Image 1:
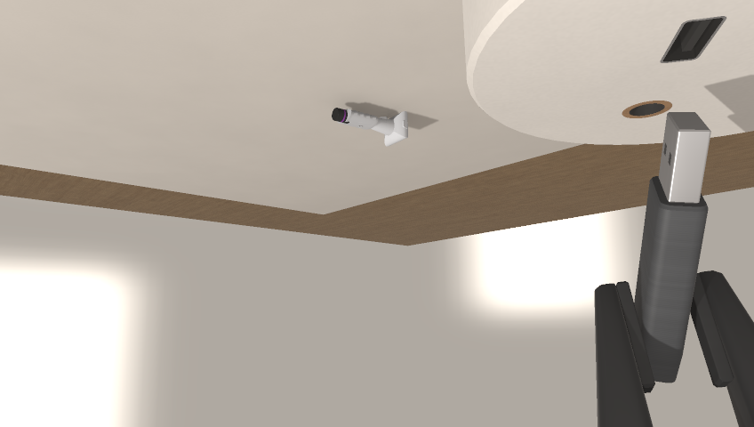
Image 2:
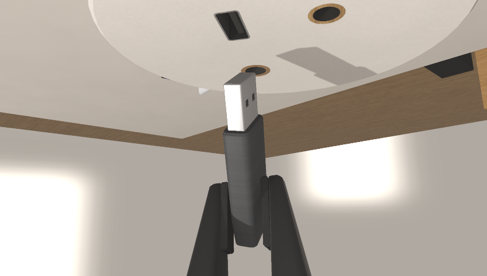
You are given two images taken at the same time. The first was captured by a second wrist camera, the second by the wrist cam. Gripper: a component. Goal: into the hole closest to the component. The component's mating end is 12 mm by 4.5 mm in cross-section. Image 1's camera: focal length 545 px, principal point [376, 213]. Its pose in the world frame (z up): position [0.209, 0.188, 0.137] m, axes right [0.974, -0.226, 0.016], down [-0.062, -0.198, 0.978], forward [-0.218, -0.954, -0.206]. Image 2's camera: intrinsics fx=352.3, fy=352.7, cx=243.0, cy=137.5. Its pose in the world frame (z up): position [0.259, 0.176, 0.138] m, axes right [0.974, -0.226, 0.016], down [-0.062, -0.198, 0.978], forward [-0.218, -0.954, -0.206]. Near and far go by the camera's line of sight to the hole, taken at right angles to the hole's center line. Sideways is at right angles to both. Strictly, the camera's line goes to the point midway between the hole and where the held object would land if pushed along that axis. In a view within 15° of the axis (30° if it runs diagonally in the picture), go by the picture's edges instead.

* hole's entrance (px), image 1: [690, 41]
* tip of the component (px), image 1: [687, 120]
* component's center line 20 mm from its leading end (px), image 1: [671, 233]
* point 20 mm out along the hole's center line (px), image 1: [709, 166]
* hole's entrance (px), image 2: [233, 26]
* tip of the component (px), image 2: [240, 77]
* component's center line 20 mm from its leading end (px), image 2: [245, 150]
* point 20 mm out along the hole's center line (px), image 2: [233, 107]
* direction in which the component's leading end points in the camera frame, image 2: [-0.07, -0.92, -0.39]
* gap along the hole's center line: 11 mm
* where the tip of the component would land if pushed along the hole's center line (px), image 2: [239, 38]
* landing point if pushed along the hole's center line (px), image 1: [679, 60]
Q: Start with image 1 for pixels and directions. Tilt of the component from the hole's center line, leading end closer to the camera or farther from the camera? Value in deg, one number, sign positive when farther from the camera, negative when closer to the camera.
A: -32.2
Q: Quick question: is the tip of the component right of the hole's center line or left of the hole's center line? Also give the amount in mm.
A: 2 mm left
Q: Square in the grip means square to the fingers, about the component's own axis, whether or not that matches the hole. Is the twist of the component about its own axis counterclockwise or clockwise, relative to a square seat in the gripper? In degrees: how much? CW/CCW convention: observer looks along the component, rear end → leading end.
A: 8.2 degrees counterclockwise
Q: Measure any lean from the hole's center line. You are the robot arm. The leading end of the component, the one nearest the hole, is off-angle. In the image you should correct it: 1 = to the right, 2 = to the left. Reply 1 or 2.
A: 2
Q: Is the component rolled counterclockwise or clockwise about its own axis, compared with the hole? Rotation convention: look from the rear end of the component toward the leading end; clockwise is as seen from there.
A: counterclockwise
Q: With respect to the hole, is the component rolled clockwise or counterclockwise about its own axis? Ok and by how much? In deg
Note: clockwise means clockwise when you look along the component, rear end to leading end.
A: 7.0 degrees counterclockwise
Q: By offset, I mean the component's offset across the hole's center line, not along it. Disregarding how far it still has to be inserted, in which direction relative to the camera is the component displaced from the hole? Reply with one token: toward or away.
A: away
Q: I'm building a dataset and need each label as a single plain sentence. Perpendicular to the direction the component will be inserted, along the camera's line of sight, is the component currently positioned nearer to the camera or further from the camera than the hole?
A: It is positioned further from the camera.
